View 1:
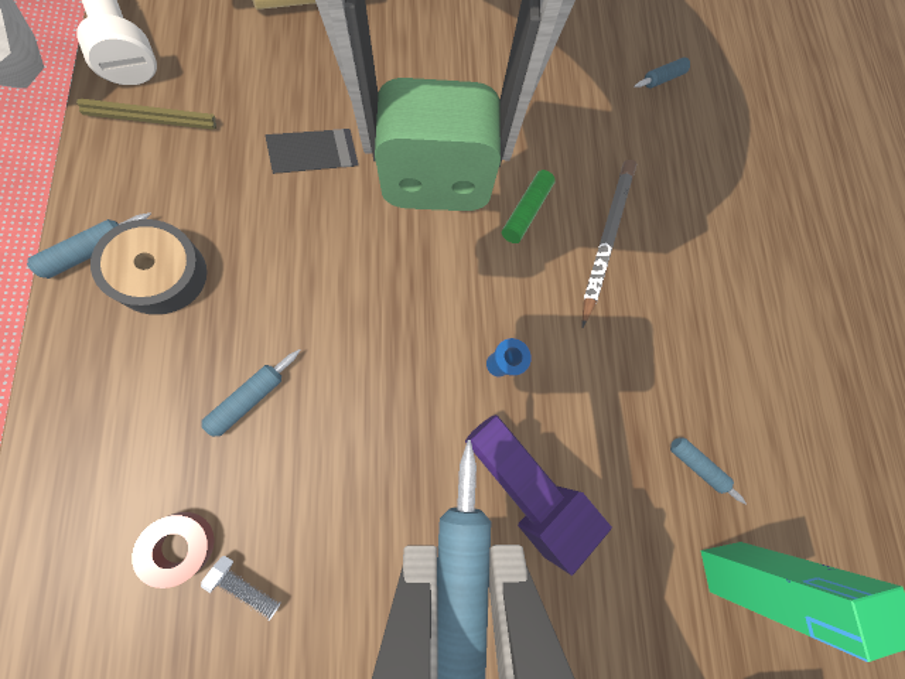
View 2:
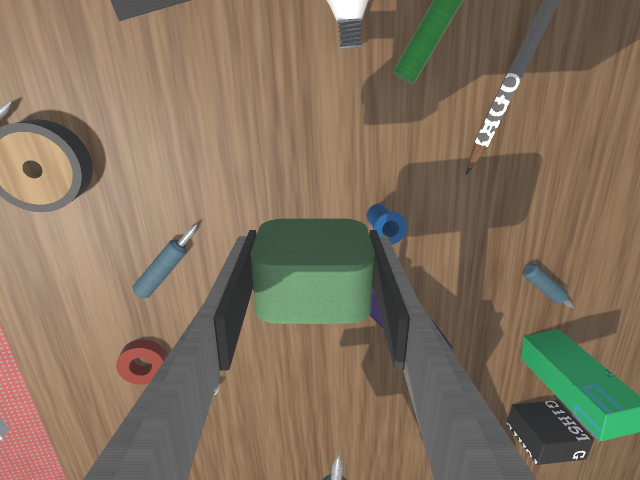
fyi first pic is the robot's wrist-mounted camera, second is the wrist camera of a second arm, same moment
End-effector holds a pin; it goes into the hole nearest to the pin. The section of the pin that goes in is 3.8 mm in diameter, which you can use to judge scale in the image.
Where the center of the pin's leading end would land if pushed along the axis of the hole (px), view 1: x=470, y=182
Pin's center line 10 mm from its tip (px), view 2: x=336, y=474
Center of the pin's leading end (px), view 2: x=338, y=455
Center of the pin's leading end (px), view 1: x=469, y=439
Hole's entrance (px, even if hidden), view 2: x=338, y=286
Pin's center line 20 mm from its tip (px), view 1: x=464, y=533
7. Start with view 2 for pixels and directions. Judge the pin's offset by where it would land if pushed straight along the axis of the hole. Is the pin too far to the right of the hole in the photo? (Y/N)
Y
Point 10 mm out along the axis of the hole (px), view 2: x=337, y=315
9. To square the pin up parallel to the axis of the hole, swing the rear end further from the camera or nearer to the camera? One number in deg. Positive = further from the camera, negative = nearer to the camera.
0.3
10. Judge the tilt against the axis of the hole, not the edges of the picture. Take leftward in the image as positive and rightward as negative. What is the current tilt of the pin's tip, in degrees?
-2.6°
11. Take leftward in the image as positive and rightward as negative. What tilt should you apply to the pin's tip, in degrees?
2.6°
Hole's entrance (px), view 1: x=463, y=187
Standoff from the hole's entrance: 65.5 mm
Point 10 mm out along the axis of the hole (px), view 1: x=463, y=221
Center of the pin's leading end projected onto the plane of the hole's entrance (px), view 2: x=344, y=290
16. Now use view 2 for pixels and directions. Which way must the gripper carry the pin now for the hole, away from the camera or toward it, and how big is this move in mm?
Away from the camera, 2.3 mm.
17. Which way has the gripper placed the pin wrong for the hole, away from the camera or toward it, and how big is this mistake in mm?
Toward the camera, 2.3 mm.
